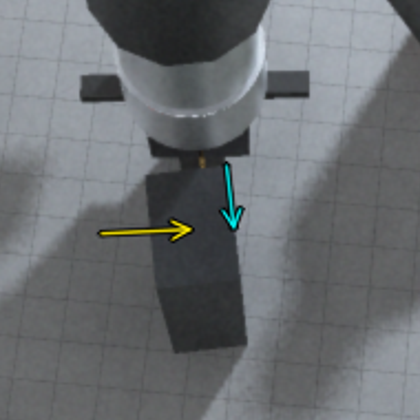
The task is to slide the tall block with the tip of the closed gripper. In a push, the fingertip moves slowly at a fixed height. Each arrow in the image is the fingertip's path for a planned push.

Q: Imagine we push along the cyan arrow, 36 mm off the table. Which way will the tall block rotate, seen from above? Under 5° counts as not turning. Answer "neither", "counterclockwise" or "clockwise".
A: clockwise

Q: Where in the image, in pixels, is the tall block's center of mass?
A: (199, 265)

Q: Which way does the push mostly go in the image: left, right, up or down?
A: down

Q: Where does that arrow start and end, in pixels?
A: From (226, 165) to (233, 227)
